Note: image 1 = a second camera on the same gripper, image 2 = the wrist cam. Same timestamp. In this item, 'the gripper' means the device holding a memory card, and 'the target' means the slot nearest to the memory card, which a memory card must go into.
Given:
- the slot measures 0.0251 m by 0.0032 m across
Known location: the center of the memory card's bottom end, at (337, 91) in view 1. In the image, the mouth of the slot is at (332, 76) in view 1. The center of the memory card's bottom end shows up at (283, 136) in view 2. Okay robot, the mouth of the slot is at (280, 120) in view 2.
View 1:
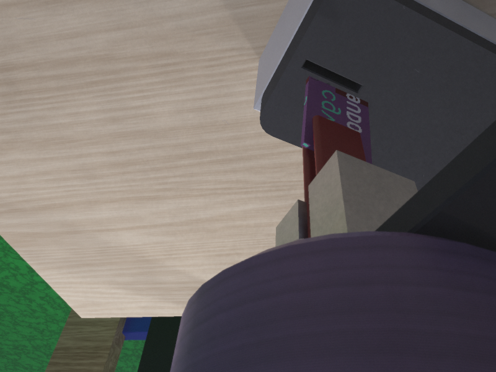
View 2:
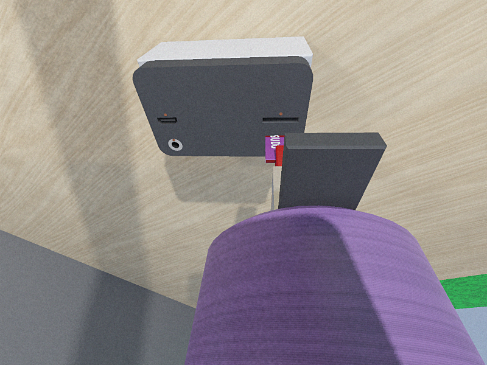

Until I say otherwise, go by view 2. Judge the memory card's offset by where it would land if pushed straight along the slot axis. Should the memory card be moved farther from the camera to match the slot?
No

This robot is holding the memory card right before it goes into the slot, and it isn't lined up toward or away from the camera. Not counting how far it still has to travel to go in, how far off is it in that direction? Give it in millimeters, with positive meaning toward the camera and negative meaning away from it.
-3.3 mm

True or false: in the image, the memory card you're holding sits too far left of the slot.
False

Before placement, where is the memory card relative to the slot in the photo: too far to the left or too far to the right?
It's too far to the right.

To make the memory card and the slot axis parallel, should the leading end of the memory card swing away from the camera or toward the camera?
Toward

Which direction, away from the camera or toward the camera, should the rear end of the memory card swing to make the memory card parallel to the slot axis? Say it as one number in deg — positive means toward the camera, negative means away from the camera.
-9
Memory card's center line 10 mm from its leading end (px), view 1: (337, 110)
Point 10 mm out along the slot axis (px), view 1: (334, 90)
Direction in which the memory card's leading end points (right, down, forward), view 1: [0.14, -0.79, 0.60]
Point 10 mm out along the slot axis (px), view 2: (281, 127)
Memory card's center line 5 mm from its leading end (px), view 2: (284, 140)
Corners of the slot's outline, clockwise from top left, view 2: (262, 118), (298, 117), (298, 122), (262, 122)
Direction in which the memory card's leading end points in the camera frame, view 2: [0.07, -0.58, 0.81]
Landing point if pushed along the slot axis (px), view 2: (282, 124)
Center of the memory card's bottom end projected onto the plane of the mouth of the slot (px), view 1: (333, 68)
